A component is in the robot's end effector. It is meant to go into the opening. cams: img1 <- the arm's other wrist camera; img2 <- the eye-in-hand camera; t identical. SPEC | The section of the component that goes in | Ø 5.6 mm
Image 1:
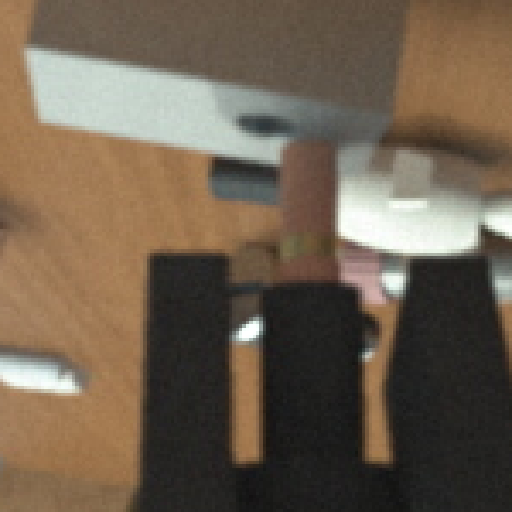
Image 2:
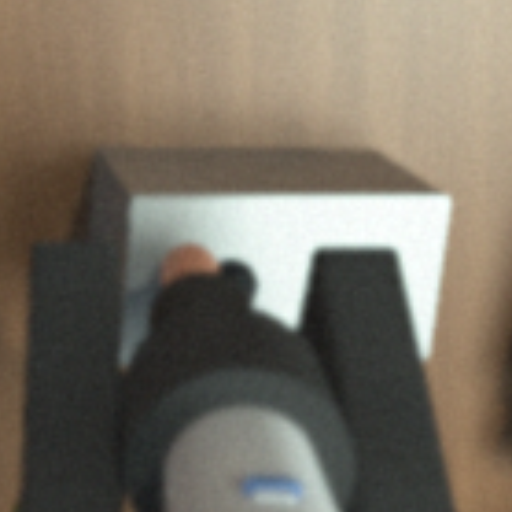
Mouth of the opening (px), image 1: (266, 127)
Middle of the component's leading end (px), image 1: (308, 149)
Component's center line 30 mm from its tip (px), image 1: (313, 463)
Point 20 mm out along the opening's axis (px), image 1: (232, 331)
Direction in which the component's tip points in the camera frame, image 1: [0.01, -0.96, 0.26]
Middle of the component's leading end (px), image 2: (189, 269)
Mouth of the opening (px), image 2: (228, 287)
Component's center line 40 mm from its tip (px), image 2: (234, 455)
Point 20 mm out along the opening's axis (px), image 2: (291, 366)
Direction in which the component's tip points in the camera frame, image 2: [-0.02, -0.32, 0.95]
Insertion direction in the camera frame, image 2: [-0.18, -0.31, 0.93]
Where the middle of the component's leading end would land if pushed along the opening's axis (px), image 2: (187, 267)
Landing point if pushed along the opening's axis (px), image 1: (309, 144)

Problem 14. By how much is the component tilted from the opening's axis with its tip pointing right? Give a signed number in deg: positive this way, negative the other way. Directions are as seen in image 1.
-9

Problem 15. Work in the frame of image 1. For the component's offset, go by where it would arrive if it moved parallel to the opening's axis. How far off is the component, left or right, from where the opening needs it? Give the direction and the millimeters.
4.3 mm right

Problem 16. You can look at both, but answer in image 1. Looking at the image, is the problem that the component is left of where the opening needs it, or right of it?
It's right of it.

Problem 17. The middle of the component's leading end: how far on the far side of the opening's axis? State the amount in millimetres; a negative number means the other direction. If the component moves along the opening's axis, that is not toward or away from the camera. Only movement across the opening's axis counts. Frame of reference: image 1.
2.5

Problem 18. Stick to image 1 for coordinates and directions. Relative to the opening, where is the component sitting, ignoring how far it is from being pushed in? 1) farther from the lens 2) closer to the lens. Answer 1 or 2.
1

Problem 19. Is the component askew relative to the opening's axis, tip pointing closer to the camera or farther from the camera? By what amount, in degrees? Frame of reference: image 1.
0 degrees
